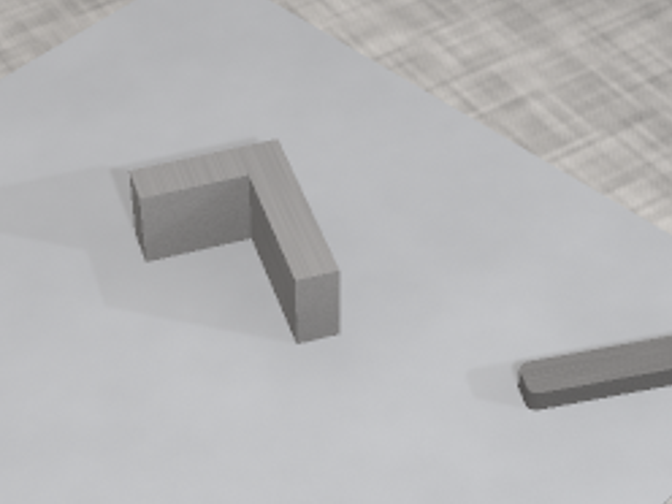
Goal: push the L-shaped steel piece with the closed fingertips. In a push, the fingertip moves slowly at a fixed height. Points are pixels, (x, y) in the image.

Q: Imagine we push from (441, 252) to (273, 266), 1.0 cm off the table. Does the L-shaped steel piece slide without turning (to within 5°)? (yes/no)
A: no
